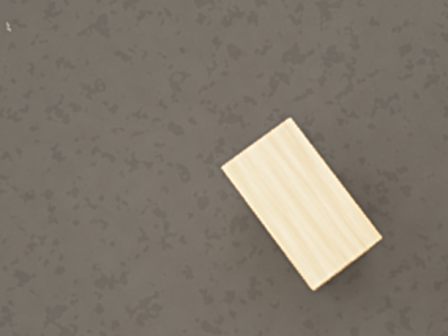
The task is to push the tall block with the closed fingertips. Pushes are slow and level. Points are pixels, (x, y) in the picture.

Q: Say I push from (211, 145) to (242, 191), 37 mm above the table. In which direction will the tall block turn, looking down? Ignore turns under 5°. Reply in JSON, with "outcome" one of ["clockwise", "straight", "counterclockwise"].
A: {"outcome": "counterclockwise"}
